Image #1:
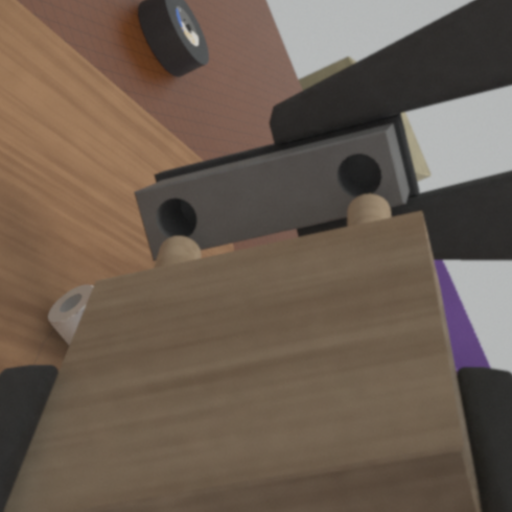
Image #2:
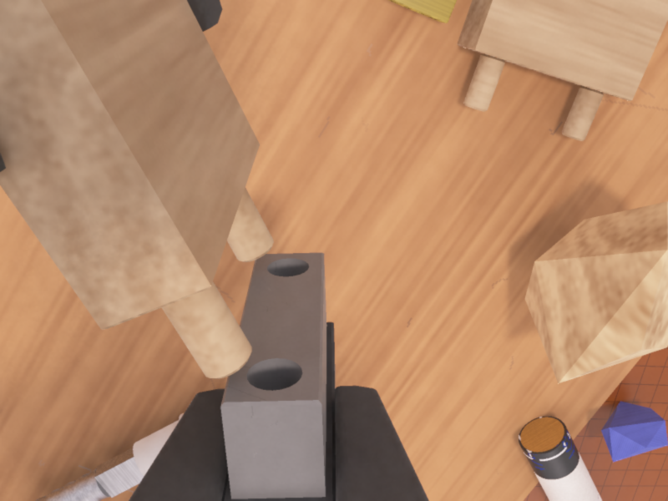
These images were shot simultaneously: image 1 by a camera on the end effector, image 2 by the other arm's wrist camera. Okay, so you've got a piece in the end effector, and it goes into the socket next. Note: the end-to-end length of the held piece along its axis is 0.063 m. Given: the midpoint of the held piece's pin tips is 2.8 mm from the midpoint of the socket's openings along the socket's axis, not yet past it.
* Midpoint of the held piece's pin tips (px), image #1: (273, 231)
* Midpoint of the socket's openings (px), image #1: (265, 198)
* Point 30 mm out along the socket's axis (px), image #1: (223, 229)
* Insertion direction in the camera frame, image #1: [0.16, -0.16, 0.97]
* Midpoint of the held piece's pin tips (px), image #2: (245, 299)
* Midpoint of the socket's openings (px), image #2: (282, 313)
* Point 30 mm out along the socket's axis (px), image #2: (270, 132)
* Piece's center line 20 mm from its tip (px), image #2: (184, 193)
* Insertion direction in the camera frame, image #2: [0.03, 0.91, 0.42]
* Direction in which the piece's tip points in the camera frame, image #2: [0.41, 0.82, 0.41]
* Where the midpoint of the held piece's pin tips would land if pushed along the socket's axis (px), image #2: (246, 315)
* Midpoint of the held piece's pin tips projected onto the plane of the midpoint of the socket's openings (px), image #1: (276, 228)
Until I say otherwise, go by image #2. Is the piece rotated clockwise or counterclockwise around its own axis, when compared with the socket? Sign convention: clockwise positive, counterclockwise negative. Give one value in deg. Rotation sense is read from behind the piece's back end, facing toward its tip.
1
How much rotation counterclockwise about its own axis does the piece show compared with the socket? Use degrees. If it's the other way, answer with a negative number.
-1
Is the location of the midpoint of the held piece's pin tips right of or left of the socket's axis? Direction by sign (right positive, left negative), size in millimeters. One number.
-5.8
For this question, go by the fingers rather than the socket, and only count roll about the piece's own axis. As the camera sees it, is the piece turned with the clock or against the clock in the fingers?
against
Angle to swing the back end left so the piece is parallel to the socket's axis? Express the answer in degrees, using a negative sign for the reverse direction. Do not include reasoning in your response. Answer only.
-22
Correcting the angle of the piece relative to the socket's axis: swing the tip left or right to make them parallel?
Left
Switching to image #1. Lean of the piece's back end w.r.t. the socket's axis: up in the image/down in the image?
Down
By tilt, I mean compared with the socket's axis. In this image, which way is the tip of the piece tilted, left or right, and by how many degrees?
Left, 7 degrees
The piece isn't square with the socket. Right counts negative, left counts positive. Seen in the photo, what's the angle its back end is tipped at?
-7°
